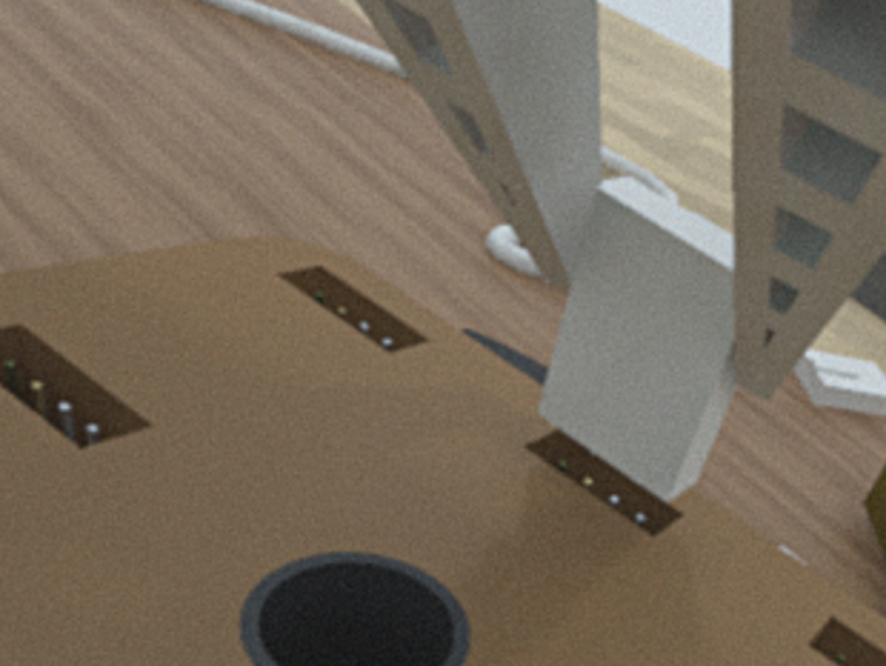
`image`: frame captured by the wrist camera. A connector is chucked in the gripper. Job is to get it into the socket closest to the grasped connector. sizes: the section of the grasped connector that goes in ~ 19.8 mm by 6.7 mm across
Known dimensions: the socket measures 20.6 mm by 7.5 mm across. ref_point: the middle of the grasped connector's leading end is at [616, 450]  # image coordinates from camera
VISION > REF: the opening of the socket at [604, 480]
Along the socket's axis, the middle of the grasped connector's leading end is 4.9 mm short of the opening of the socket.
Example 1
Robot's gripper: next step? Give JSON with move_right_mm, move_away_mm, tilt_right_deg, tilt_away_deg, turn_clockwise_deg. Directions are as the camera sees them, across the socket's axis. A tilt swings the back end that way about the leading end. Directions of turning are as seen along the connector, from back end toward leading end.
{"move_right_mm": -0.1, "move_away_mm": 0.1, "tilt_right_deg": 0, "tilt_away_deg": 0, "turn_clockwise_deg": 0}

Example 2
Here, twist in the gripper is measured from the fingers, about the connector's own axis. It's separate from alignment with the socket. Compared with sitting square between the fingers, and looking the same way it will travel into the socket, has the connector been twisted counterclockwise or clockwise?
clockwise

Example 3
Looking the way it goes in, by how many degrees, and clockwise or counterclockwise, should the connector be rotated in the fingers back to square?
It should be rotated 8° counterclockwise back to square.

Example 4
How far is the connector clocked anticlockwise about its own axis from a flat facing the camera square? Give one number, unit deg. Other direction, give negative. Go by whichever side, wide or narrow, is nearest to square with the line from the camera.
-25

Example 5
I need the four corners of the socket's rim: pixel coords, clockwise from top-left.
[522, 446], [559, 428], [685, 514], [653, 537]

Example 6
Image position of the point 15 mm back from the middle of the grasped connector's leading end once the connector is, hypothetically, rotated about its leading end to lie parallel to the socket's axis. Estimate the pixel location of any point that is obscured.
[654, 341]

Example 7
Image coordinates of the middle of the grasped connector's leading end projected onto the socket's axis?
[615, 449]

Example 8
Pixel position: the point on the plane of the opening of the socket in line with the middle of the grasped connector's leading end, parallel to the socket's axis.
[605, 481]

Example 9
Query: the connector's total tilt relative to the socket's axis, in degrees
0
